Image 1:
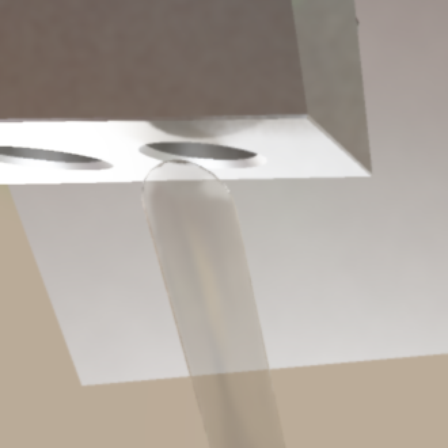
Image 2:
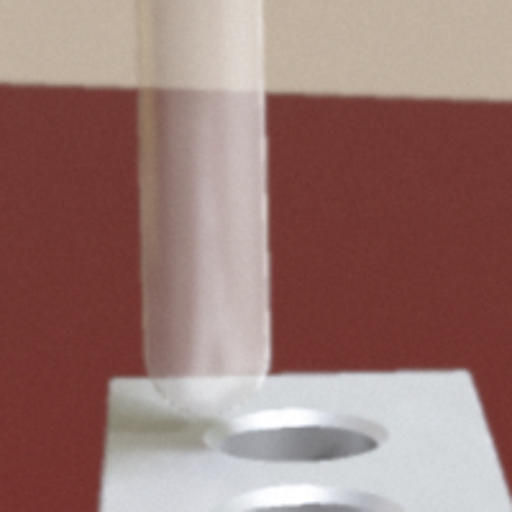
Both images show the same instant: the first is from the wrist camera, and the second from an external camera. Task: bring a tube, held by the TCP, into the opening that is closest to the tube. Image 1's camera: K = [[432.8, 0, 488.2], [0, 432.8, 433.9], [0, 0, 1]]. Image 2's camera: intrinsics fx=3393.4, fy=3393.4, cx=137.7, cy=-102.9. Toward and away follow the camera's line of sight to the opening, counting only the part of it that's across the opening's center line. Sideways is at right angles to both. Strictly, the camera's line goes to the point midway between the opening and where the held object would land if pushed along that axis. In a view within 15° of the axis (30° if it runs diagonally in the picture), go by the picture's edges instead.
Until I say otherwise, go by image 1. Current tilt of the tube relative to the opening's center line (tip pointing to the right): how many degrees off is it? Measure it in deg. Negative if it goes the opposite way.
0
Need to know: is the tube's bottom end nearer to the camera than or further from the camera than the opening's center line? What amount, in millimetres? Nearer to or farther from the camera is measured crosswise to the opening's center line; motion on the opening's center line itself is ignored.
nearer, 7 mm
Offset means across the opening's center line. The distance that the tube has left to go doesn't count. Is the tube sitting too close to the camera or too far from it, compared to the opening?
Too close
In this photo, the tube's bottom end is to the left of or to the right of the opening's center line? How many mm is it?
left, 3 mm
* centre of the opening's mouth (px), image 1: (206, 156)
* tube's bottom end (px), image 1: (180, 161)
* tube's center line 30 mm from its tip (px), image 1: (233, 380)
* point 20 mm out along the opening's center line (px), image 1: (237, 297)
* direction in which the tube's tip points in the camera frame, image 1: [-0.02, -0.93, -0.36]
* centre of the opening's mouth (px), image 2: (296, 436)
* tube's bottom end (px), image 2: (208, 412)
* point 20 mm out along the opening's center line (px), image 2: (291, 212)
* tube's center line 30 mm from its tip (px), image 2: (200, 76)
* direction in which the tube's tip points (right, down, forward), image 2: [0.03, 0.99, 0.12]
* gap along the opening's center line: 2 mm
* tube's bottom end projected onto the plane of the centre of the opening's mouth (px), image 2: (208, 436)
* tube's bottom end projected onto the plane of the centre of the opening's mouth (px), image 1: (176, 142)
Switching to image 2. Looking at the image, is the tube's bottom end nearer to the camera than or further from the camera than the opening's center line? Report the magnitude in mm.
0 mm
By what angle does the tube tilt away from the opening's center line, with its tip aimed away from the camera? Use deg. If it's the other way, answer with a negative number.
0
